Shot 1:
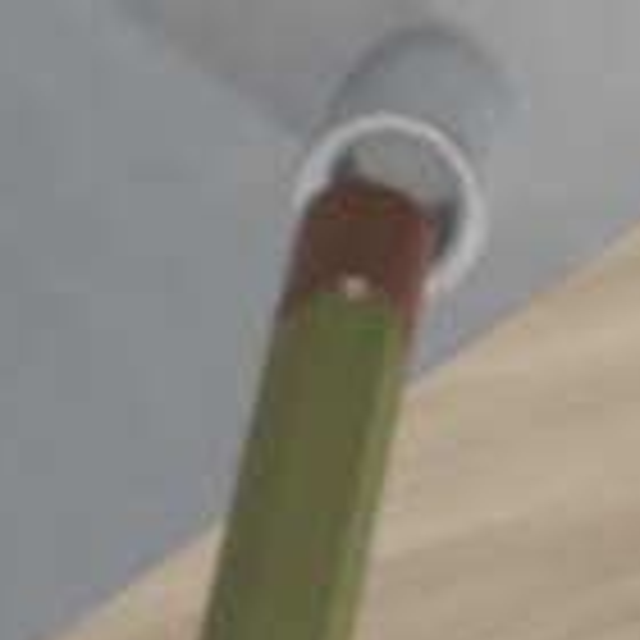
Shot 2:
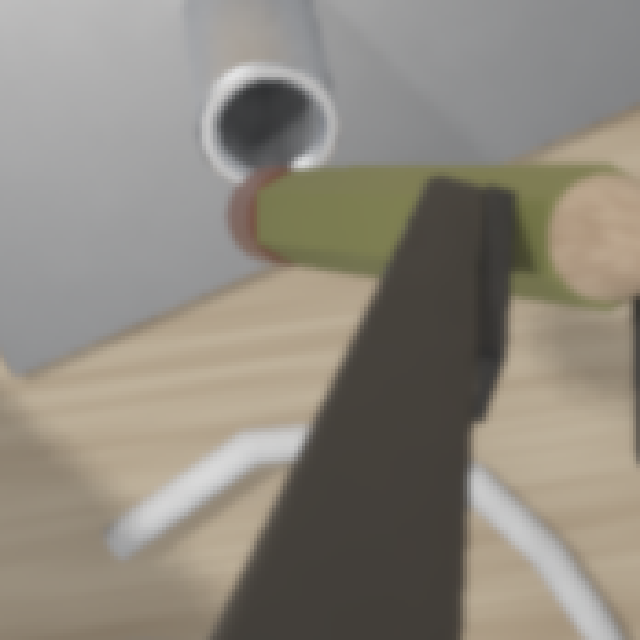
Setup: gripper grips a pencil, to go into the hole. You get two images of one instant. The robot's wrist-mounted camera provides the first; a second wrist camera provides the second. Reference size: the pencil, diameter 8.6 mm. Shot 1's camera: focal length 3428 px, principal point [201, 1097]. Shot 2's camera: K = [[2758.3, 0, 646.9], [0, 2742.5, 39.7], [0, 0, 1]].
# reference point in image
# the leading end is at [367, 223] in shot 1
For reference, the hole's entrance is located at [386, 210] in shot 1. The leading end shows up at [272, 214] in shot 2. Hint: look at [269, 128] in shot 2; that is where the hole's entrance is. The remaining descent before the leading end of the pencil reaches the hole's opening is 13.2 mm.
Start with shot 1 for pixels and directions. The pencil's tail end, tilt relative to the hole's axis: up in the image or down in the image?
down
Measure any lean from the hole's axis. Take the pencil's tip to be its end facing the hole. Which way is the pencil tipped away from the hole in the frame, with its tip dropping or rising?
rising
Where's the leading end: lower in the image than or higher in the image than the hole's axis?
higher
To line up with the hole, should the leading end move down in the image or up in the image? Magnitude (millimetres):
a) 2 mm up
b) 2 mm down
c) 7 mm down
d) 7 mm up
b
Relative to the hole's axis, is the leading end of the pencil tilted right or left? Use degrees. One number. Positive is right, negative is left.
2
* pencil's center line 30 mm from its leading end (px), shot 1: [290, 572]
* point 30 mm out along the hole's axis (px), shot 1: [333, 331]
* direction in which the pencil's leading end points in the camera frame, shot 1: [0.17, -0.81, 0.57]
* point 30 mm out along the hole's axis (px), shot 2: [296, 282]
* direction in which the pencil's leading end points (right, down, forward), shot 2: [-0.34, 0.05, 0.94]
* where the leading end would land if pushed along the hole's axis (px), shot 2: [261, 150]
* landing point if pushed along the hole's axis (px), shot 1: [389, 175]
